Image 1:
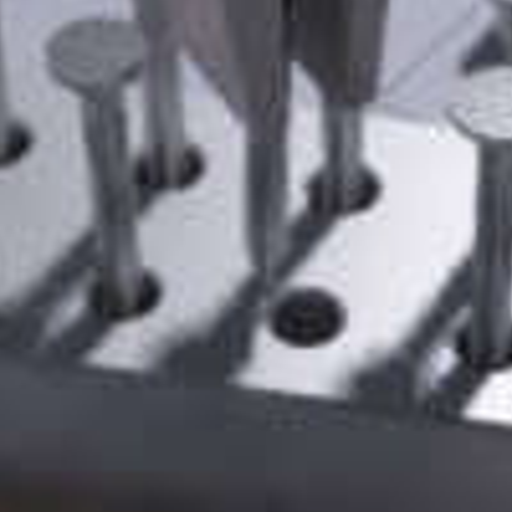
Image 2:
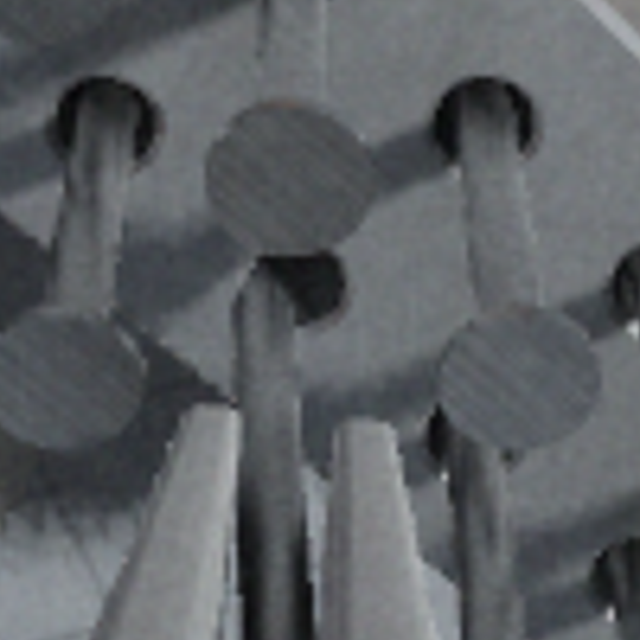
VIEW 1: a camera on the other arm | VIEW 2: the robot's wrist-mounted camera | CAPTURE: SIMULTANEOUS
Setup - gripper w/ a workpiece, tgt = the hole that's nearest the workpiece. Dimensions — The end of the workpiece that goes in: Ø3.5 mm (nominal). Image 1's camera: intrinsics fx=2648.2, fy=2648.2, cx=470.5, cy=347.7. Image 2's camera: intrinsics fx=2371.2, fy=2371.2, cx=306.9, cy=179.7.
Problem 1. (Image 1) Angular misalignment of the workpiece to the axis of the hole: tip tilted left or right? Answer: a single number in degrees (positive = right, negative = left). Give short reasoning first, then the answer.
Tip at (265, 294)
10 mm back along its center line: (266, 205)
If it were straight, that would be at (261, 207)
The difference has a component of 5.4 px right
At about 12.68 px/mm, that's 5.4 / 12.68 = 0.4 mm
Its tail end leans asin(0.4 / 10) = 2° that way, so its tip points left
=> -2
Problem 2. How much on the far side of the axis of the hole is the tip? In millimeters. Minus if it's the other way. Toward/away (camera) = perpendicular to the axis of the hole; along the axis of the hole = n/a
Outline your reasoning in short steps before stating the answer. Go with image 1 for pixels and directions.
Image 1: tip at (265, 294), hole at (305, 317)
Image 2: tip at (259, 263), hole at (295, 289)
Let g be the gap along the axis, d the offset away from image 1's camera, and s the offset to the right in image 1
s ≈ -3.2 mm
In image 1 it looks 2.0 mm out along the axis: 0.68 g + 0.73 d + 0.01 s = 2.0
In image 2 it looks -1.5 mm out along the axis: 0.52 g - 0.74 d + 0.43 s = -1.5
Solving: g = 1.6 mm, d = 1.3 mm
=> 1.3
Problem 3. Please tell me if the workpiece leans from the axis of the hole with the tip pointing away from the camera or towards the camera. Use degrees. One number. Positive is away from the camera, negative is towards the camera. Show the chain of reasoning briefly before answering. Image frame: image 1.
If it were straight, the workpiece would be seen about 43° from end-on
It's seen about 45° from end-on
Its tail end leans 45 - 43 = 2° away from the camera, so its tip points towards the camera
=> -2
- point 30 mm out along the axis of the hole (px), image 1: (296, 39)
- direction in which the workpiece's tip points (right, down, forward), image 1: [-0.06, 0.69, 0.72]
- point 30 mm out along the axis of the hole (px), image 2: (291, 612)
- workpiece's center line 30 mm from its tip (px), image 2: (275, 591)
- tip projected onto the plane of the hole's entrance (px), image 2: (259, 249)
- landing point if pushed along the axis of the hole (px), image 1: (266, 307)
